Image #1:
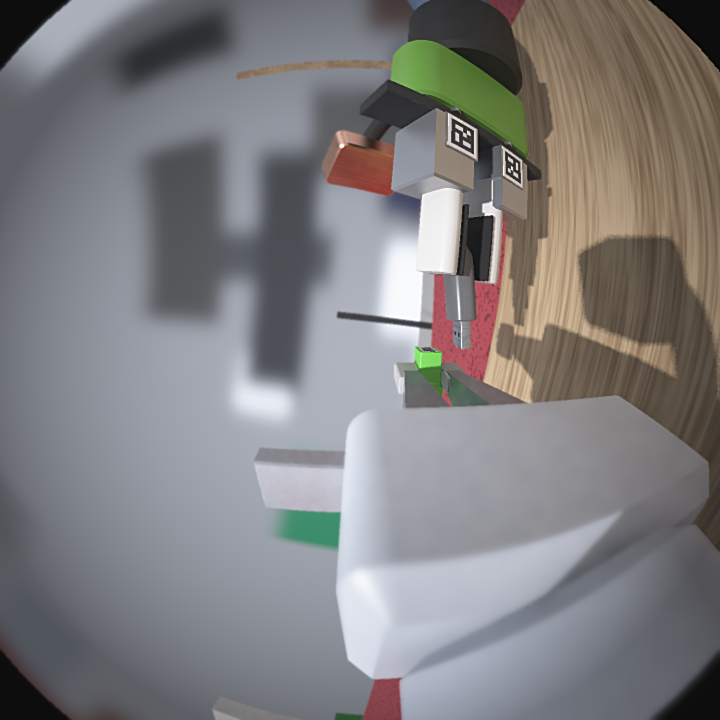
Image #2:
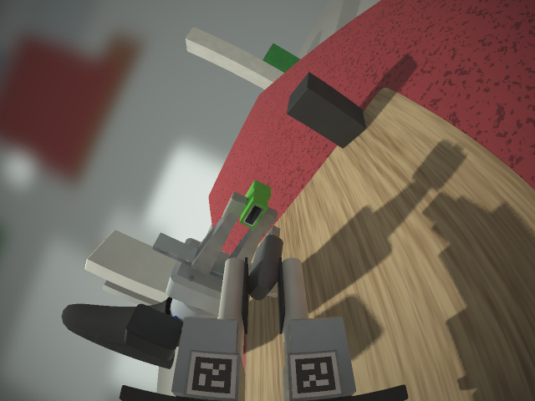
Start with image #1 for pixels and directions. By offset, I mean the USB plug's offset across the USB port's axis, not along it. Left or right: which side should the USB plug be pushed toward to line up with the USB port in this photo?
left
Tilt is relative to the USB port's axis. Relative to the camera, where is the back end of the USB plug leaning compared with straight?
Toward the camera
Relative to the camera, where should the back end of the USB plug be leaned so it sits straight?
Away from the camera
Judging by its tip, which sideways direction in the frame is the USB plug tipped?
Right
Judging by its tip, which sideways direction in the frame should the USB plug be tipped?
Left
